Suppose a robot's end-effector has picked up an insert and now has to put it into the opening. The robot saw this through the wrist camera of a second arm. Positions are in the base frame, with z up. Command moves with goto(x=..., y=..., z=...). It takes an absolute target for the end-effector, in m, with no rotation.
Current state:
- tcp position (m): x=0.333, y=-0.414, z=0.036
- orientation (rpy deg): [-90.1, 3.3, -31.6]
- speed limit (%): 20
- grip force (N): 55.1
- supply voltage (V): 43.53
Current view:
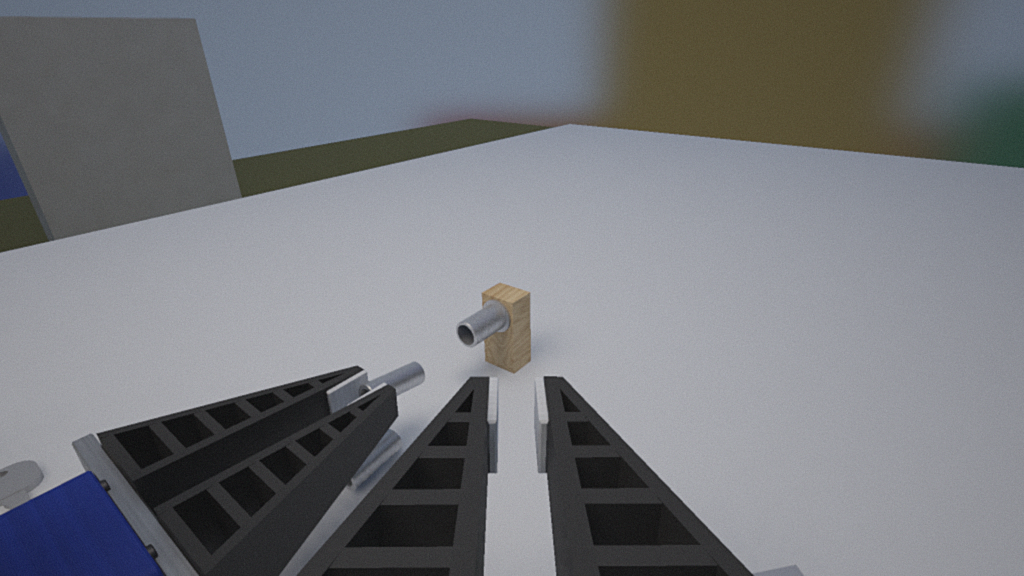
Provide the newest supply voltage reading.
43.53 V

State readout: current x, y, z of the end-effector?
x=0.333, y=-0.414, z=0.036
